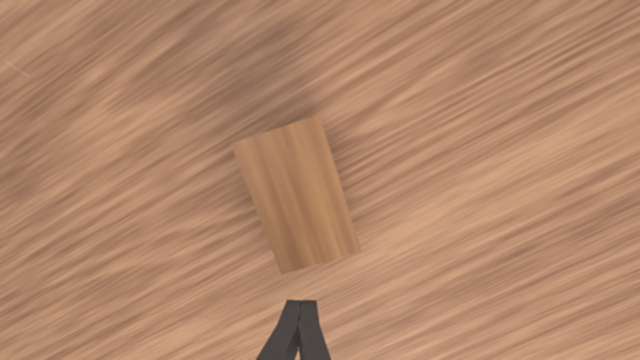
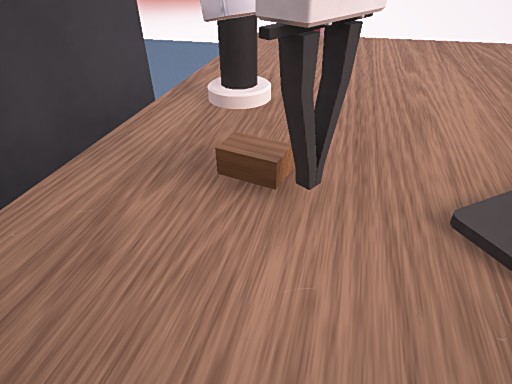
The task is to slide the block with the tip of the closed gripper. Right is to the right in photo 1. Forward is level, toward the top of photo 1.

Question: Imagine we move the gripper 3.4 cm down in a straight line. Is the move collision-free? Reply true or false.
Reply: false
